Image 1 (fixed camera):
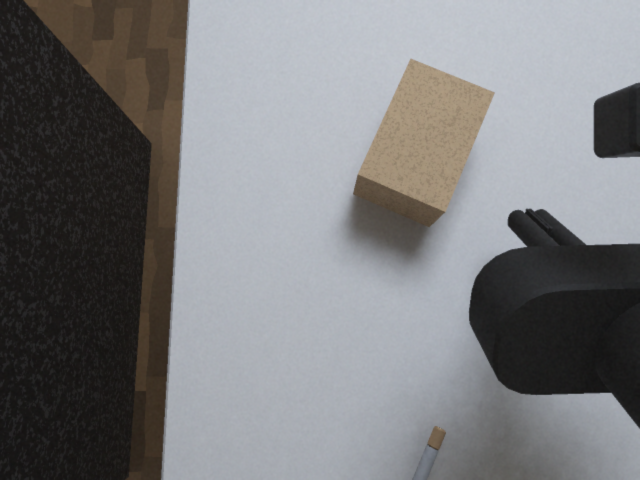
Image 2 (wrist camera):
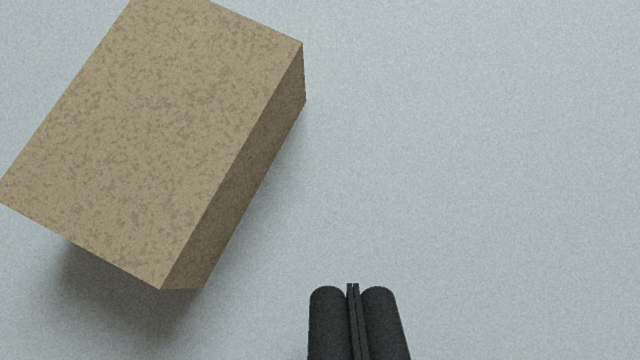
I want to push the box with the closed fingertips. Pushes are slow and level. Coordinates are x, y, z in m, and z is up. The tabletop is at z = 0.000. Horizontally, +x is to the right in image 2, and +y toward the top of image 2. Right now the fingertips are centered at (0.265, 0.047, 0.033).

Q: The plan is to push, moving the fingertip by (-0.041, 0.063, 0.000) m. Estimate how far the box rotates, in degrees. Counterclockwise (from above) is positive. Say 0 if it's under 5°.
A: 23

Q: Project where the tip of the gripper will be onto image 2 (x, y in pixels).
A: (228, 107)

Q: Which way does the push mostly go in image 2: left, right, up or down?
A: up

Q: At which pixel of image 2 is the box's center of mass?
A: (177, 139)

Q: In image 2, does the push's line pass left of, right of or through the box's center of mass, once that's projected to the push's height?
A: Right of it

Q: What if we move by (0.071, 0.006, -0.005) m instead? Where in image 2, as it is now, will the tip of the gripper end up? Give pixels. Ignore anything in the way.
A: (571, 281)

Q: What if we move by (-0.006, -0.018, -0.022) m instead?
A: (329, 352)
